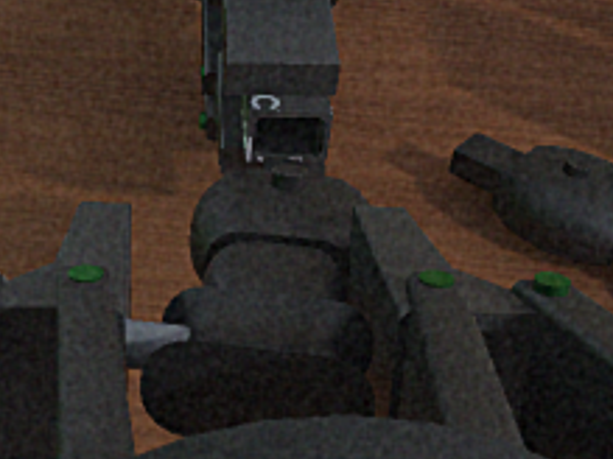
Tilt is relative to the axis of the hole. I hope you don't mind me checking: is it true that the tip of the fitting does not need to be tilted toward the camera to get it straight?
No
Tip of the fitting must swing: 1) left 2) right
1
